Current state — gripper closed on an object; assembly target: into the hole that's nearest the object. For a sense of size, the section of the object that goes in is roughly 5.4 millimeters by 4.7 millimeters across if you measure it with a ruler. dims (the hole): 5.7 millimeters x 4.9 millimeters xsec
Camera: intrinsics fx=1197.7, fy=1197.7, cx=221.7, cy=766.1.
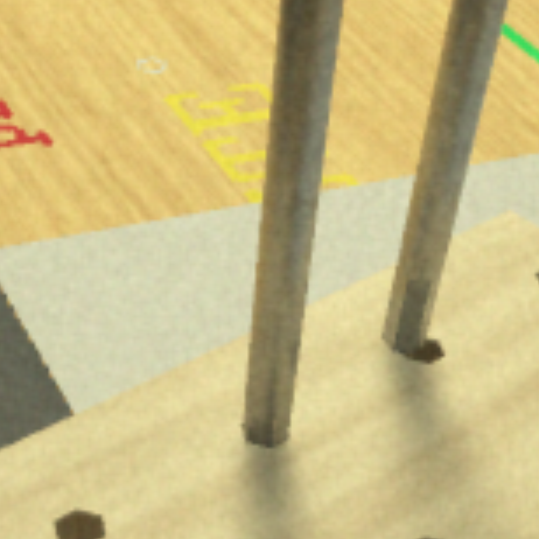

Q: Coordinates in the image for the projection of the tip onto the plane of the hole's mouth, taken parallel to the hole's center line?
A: (402, 344)

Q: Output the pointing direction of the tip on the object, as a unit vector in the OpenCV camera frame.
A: [-0.07, 0.58, 0.81]

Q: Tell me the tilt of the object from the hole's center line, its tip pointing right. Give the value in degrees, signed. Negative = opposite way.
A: -1

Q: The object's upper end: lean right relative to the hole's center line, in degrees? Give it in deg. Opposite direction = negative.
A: +1

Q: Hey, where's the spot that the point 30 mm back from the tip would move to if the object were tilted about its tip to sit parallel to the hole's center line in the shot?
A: (455, 84)

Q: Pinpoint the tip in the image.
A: (402, 343)

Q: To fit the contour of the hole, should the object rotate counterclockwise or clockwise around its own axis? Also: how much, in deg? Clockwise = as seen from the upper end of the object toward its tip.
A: Can't tell exactly from this view: somewhere between 31° clockwise and 1° counterclockwise. I'd look again from closer, or from another side.

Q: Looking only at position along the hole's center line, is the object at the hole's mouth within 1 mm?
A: yes

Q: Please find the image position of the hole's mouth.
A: (422, 349)

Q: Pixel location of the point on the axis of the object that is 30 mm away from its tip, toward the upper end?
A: (460, 87)
